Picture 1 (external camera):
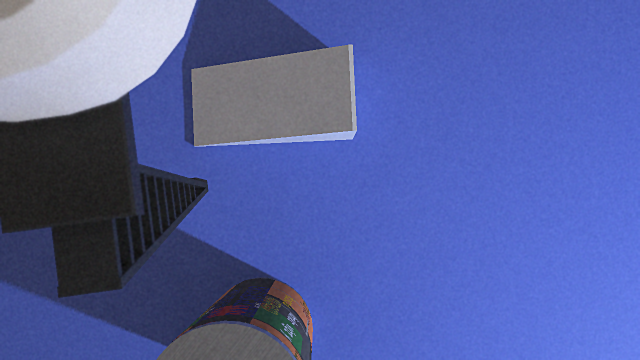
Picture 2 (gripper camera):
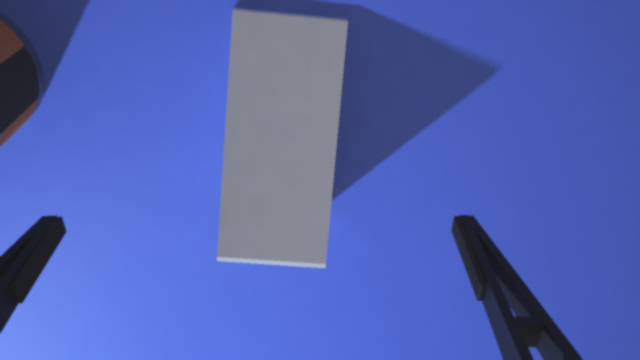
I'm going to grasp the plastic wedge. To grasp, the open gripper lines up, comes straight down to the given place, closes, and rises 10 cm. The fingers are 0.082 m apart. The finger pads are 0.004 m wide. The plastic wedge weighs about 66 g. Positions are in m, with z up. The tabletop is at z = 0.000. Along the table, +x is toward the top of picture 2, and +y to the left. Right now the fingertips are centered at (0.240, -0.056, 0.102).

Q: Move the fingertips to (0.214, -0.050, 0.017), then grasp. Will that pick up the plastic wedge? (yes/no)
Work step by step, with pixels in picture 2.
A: Open fingertips: (155, 140) and (376, 141)
Their height above the table: 0.017 m
Way in: clear.
The fingers overlap it by 0.006 m from their tips.
Width at the pads: 0.040 m
Once gripped, the pads press on it head-on.
Weight: about 66 g
Center of mass: (279, 161), 0.011 m horizontally from the middle of where it's gripped
The pads can hold that.
Answer: yes

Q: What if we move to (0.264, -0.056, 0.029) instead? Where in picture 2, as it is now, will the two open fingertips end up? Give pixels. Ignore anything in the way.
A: (137, 13) and (407, 15)
